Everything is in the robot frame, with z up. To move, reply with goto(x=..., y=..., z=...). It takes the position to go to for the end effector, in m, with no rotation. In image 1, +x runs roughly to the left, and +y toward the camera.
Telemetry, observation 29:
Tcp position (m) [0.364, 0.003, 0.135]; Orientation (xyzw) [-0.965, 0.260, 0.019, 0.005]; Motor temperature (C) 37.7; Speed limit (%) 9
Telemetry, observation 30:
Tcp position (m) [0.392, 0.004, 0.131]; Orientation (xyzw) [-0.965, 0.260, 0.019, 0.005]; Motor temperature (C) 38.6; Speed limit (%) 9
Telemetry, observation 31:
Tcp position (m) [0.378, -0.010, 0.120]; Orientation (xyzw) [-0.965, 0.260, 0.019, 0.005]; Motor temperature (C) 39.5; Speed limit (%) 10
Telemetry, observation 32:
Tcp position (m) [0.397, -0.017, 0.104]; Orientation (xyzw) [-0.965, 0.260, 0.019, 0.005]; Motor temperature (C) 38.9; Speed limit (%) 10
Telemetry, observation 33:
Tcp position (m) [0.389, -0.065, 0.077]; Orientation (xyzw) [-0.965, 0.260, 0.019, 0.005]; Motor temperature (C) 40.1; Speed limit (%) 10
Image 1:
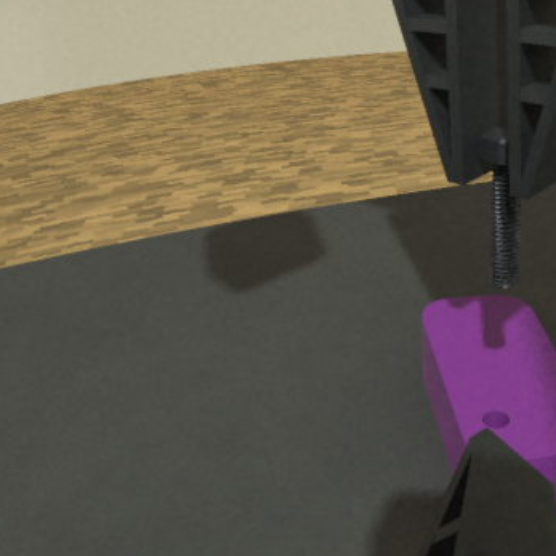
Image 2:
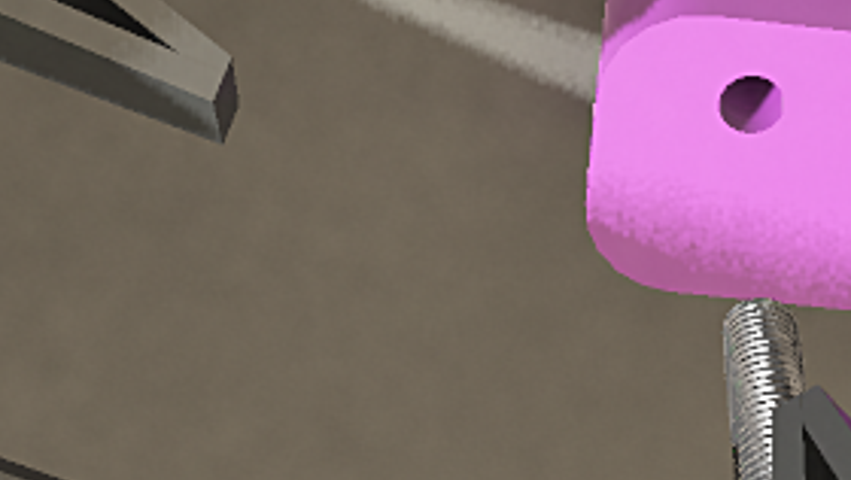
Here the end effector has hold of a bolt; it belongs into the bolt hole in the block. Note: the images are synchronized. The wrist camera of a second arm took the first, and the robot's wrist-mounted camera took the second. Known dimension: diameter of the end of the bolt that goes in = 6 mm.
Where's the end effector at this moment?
[0.389, -0.065, 0.077]
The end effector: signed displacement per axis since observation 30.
[-0.003, -0.069, -0.054]
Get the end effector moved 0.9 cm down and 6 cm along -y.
goto(x=0.389, y=-0.125, z=0.068)
